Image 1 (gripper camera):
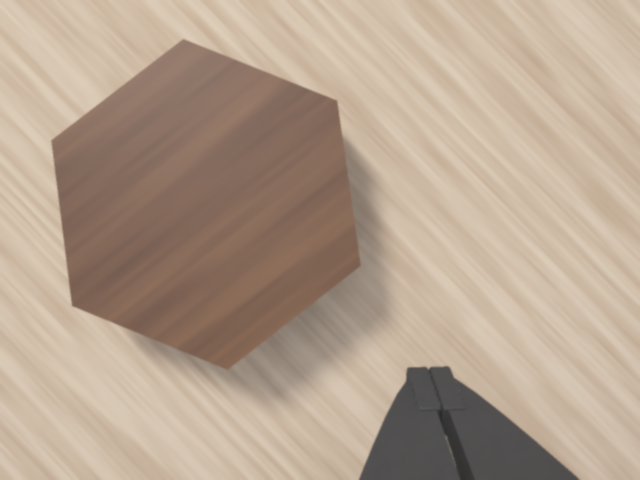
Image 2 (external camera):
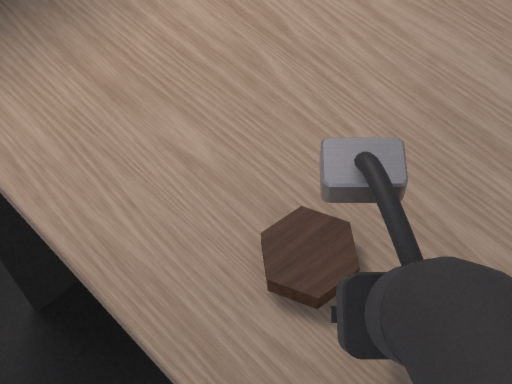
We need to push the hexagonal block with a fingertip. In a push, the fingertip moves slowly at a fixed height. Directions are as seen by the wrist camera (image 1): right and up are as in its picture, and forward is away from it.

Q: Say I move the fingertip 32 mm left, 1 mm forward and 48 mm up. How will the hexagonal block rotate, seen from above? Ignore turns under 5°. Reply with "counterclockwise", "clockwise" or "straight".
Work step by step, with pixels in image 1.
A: The push goes from (427, 379) to (315, 215).
In image 1, it goes mostly up.
The center of mass is at (214, 206).
The push's line passes right of the center of mass.
Pushing up, right of the center of mass, turns it counterclockwise.
Answer: counterclockwise

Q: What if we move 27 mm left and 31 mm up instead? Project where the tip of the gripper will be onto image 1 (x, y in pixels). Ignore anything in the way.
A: (335, 272)

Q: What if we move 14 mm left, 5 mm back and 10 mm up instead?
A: (382, 349)
